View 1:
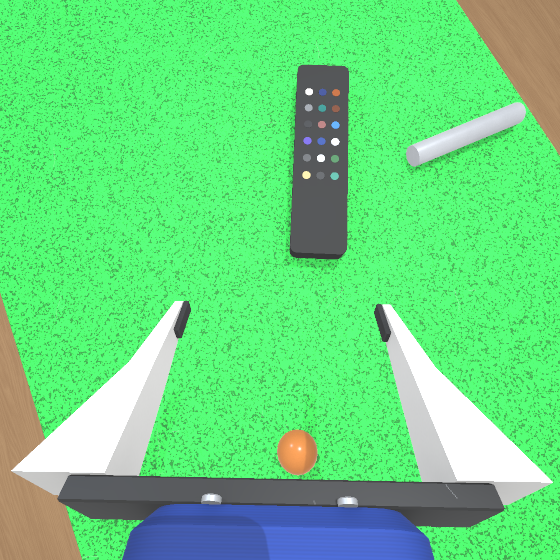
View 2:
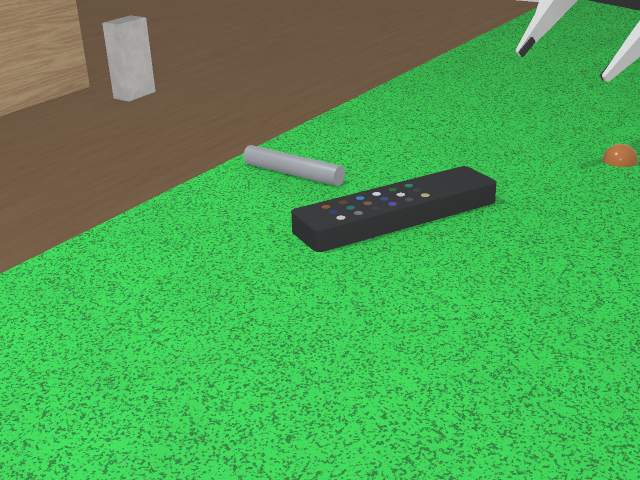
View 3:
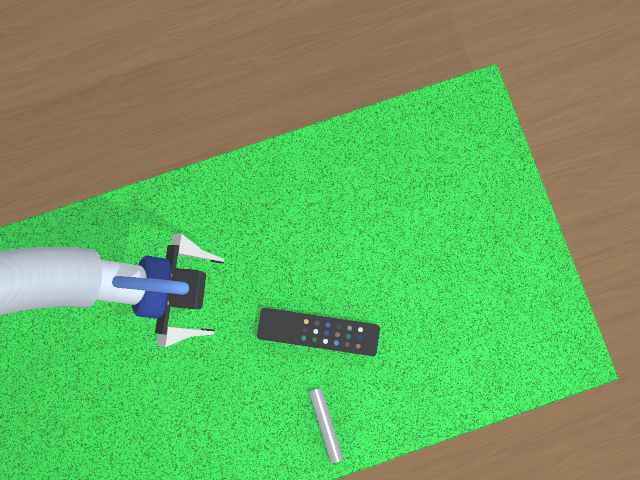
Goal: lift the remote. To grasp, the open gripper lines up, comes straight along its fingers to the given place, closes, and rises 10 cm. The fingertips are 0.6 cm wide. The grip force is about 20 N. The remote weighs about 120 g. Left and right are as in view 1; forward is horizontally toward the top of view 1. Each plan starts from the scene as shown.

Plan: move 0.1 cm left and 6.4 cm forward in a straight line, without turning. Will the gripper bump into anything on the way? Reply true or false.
false

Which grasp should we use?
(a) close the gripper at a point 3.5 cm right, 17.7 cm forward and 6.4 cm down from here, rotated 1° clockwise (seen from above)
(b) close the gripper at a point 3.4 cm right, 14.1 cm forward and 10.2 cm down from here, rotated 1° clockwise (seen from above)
(b)

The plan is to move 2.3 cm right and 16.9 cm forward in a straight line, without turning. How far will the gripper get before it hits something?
All the way

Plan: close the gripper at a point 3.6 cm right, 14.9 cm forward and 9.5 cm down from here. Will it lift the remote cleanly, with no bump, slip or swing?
Yes.

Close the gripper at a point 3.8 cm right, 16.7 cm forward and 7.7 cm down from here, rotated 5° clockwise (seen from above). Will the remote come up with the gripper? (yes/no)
no

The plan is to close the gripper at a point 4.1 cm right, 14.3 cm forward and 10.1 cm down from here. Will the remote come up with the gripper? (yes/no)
yes

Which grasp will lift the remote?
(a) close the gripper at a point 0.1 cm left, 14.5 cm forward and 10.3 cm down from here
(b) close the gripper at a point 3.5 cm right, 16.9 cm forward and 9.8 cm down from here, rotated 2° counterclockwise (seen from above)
(b)

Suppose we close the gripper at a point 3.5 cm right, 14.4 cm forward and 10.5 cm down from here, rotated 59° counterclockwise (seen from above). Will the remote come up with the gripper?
No

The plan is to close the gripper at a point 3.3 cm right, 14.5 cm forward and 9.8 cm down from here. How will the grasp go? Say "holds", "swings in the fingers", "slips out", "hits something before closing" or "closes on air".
holds

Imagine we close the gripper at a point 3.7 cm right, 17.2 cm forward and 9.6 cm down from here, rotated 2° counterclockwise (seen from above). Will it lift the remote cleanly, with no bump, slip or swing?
Yes.
